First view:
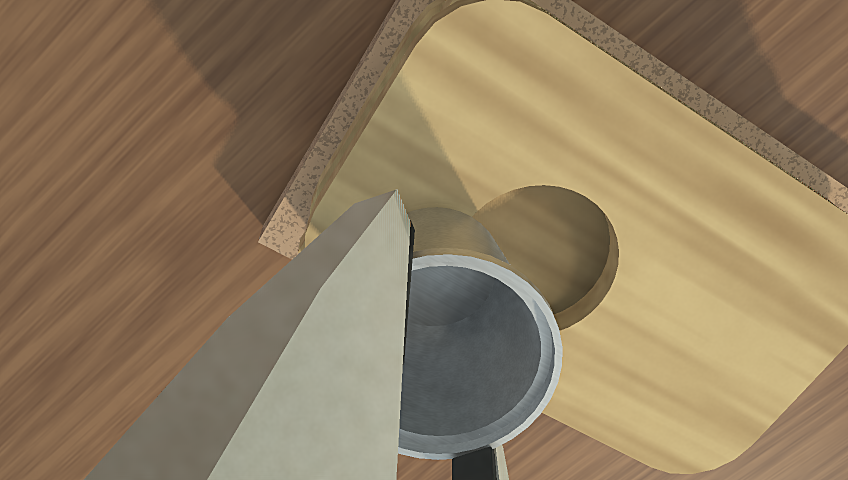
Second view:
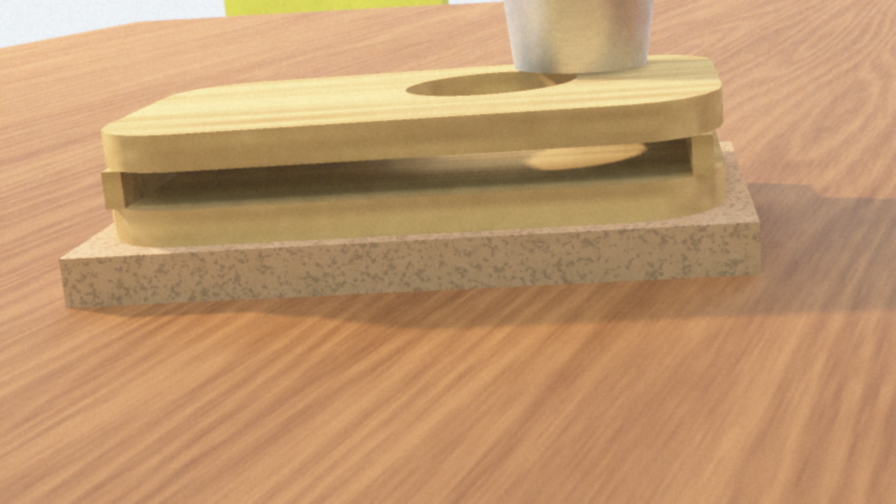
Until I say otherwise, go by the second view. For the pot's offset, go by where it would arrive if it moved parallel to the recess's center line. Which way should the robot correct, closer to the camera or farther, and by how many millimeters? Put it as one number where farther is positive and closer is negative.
-8 mm
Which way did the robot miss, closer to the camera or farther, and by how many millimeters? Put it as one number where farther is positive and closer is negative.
+8 mm
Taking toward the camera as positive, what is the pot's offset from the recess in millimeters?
-8 mm
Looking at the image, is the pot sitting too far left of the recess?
No
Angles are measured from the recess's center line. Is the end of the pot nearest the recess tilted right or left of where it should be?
left
